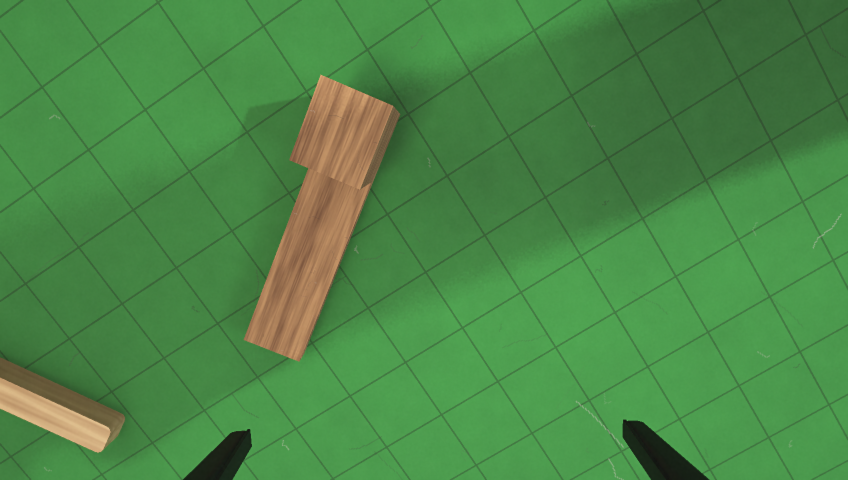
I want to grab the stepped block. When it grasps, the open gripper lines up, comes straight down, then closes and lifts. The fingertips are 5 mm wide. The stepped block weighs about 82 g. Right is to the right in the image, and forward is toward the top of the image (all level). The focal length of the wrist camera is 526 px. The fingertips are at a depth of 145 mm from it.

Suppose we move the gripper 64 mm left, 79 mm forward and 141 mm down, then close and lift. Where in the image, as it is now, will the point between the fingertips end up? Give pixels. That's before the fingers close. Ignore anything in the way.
[306, 143]

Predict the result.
It's held firmly, and lifts cleanly.
